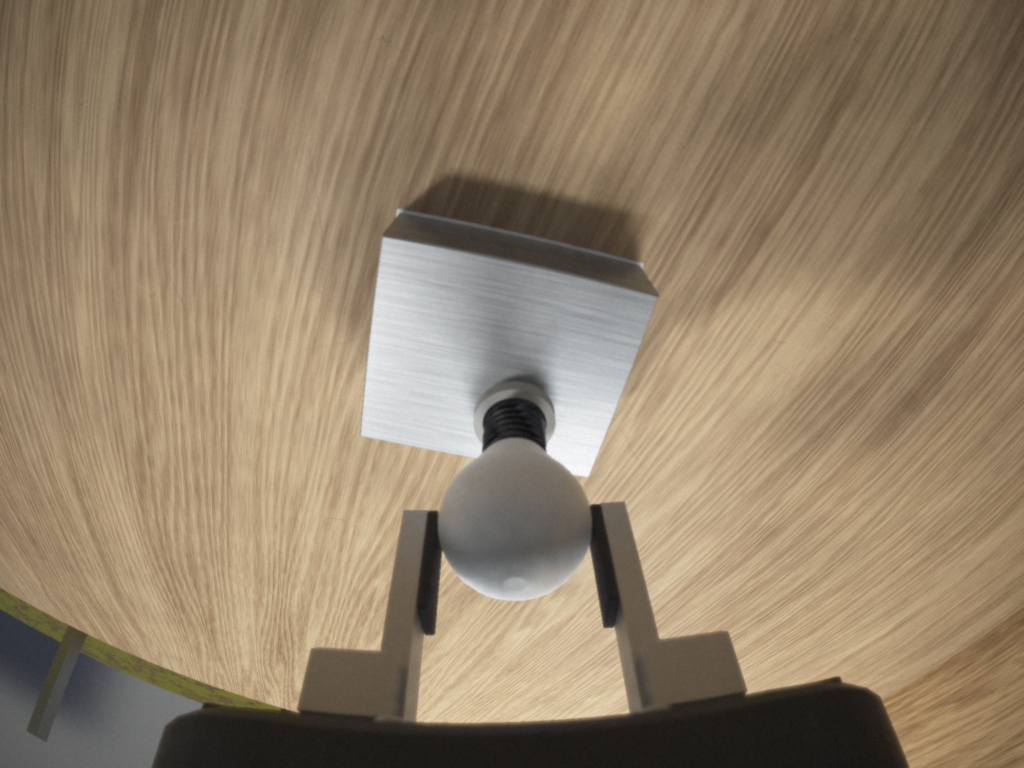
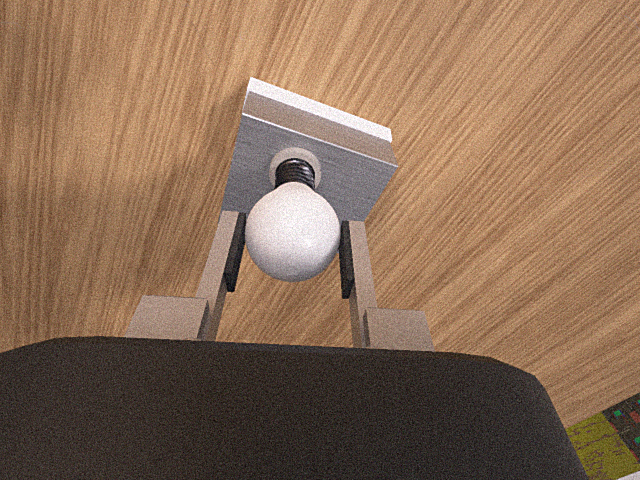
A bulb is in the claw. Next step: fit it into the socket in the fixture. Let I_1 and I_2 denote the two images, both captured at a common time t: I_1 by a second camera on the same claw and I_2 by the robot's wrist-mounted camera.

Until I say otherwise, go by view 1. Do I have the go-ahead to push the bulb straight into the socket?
Yes. It's lined up and straight, so slide it straight in.
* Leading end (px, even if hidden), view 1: [514, 425]
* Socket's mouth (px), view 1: [514, 424]
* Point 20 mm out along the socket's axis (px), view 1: [515, 472]
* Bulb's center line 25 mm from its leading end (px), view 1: [514, 486]
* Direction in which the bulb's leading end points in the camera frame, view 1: [0.00, -0.52, 0.85]
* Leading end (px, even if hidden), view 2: [295, 175]
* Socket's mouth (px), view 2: [295, 175]
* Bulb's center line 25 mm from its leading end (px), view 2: [293, 212]
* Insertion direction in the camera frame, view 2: [-0.03, -0.70, 0.71]
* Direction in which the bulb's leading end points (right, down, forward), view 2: [-0.03, -0.70, 0.71]
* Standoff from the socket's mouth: 0.2 mm
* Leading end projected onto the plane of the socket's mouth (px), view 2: [295, 175]
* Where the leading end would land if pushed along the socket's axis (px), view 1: [514, 424]
